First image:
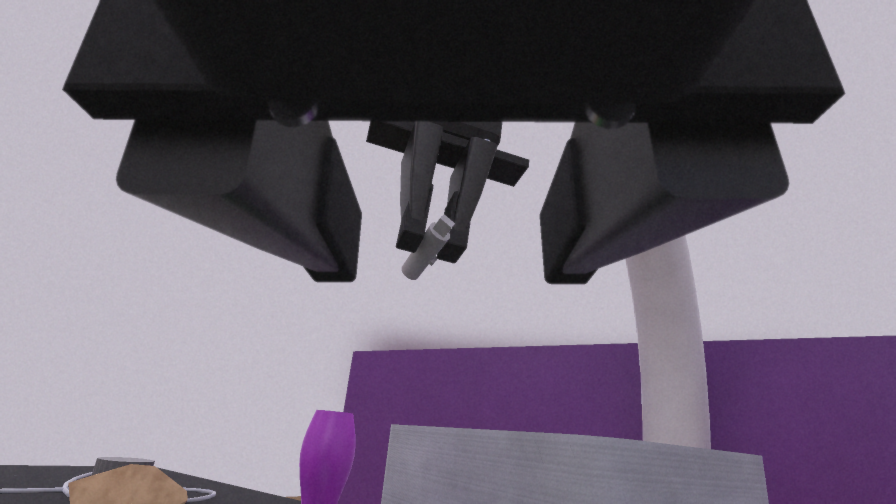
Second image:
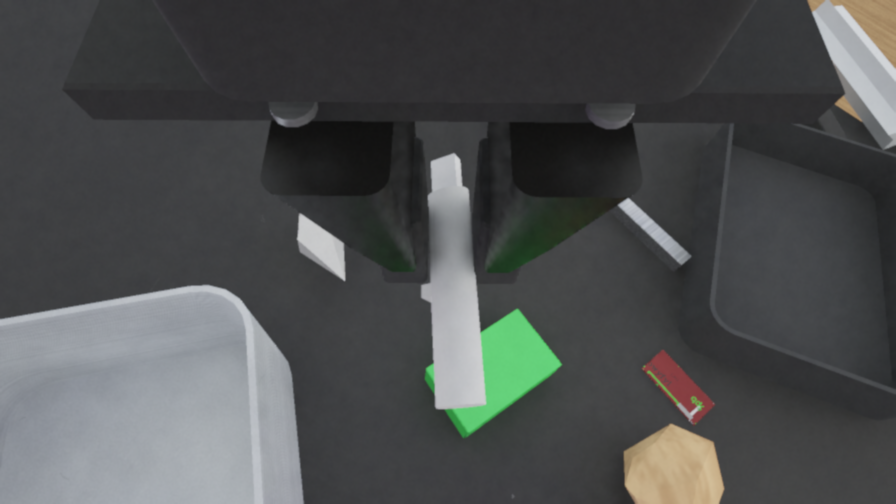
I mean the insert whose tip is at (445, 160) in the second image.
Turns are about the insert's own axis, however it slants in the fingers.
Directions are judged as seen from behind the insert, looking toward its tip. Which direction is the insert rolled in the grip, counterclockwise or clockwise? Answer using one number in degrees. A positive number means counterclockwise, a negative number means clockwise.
27
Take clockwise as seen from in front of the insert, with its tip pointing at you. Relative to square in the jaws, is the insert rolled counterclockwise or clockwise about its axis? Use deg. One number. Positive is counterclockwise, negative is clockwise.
-27
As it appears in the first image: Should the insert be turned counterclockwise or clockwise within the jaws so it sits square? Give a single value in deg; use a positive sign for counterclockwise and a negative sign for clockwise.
27
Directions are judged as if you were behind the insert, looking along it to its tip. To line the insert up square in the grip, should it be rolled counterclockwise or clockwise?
Clockwise
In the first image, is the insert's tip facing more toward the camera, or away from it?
Toward
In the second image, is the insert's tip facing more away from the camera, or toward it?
Away
